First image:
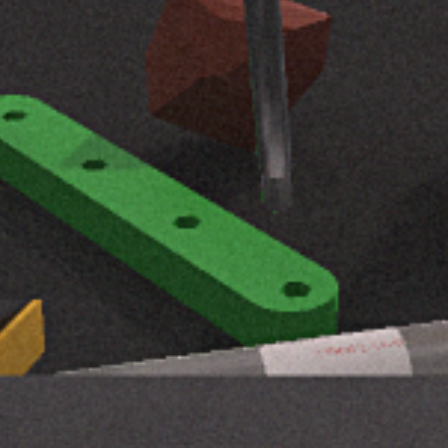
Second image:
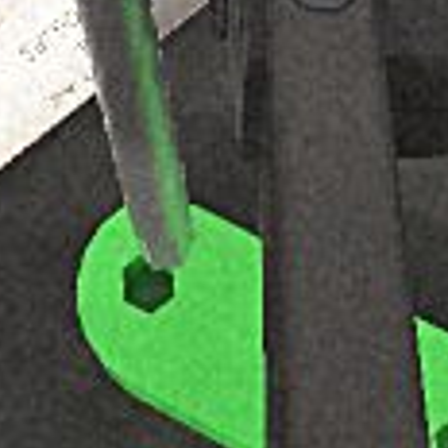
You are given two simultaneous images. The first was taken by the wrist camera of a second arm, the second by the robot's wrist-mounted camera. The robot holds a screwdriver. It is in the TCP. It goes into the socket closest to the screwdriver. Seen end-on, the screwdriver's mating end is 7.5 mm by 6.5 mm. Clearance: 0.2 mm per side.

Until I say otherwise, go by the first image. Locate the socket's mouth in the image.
[295, 289]
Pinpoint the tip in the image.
[278, 204]
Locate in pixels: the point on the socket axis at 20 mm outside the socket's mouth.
[294, 216]
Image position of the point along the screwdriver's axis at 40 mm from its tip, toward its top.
[265, 50]
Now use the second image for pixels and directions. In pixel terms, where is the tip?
[166, 242]
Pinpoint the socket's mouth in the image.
[148, 282]
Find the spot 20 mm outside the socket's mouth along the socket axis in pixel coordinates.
[135, 250]
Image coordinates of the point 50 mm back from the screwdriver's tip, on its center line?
[127, 66]
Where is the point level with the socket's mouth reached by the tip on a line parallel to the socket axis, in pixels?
[178, 278]
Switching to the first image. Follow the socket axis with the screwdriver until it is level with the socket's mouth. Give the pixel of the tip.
[279, 286]
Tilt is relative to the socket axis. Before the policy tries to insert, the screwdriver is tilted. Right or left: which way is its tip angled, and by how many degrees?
Right, 3 degrees
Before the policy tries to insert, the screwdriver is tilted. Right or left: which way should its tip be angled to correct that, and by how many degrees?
Left, 3 degrees
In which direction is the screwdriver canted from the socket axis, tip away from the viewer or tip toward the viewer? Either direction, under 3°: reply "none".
away
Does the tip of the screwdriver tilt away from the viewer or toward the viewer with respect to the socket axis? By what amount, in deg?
away, 7°
